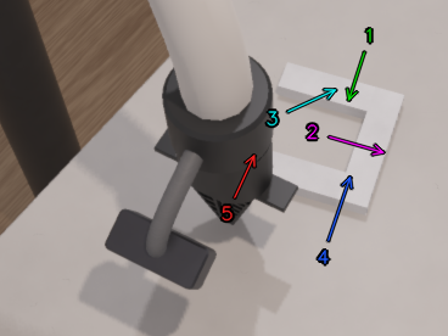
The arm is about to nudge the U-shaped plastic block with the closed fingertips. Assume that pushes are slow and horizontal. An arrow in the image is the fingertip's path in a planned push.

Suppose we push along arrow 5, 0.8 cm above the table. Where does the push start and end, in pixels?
From (234, 197) to (254, 155)

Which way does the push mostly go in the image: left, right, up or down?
up

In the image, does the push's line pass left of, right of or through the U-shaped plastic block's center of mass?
Left of it

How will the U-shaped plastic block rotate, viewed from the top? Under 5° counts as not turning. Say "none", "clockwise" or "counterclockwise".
clockwise
